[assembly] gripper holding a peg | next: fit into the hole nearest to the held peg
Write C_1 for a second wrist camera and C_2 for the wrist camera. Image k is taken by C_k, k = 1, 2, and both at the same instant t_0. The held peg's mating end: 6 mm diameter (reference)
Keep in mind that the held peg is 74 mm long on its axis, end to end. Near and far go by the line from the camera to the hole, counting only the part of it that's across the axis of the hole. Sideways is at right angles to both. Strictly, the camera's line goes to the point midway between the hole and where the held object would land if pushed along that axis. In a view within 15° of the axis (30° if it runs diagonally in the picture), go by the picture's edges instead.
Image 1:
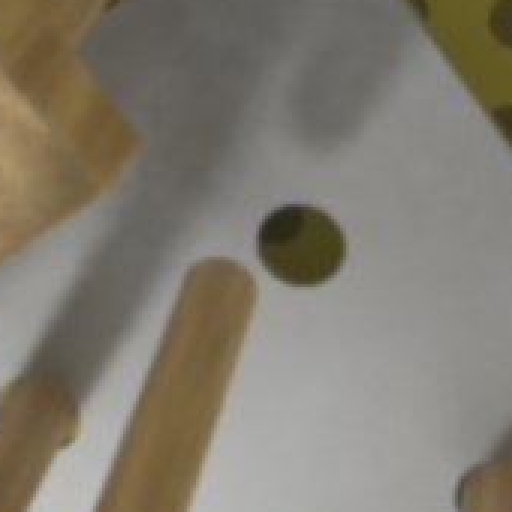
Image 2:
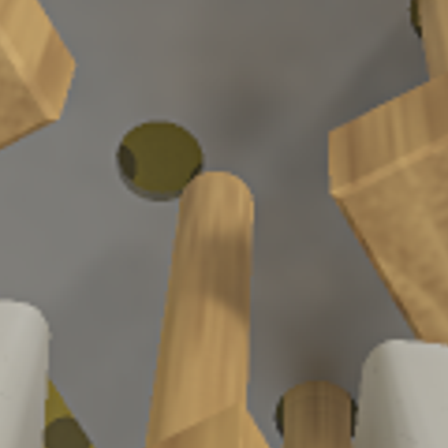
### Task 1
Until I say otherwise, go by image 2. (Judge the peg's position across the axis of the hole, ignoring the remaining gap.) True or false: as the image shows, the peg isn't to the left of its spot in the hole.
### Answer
True
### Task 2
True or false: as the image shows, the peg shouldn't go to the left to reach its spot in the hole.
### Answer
False
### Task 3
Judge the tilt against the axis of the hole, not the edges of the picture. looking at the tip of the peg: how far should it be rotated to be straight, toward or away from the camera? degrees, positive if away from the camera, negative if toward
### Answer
-4.9°
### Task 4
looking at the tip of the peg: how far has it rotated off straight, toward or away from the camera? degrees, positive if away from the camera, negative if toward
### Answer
+4.9°
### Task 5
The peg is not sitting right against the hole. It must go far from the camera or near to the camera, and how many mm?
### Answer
Far from the camera, by 0.6 mm.
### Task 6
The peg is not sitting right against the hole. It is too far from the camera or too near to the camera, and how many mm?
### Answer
Too near to the camera, by 0.6 mm.
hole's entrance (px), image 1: (301, 245)
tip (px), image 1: (219, 290)
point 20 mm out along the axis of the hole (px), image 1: (266, 338)
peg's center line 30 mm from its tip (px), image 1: (151, 483)
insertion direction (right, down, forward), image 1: [-0.01, -0.43, 0.90]
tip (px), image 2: (216, 206)
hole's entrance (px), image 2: (159, 161)
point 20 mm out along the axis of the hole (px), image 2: (143, 259)
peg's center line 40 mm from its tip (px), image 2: (198, 406)
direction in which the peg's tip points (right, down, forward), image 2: [0.08, -0.29, 0.95]
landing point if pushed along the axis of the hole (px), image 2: (220, 163)
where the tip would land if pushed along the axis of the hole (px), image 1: (238, 249)
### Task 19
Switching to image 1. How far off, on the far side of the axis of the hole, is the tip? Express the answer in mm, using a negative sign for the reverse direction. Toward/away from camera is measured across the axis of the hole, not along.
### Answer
2.4
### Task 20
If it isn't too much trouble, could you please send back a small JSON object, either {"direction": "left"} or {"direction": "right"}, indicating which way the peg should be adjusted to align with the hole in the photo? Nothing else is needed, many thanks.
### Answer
{"direction": "right"}
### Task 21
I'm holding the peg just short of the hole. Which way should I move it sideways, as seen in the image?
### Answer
Right.
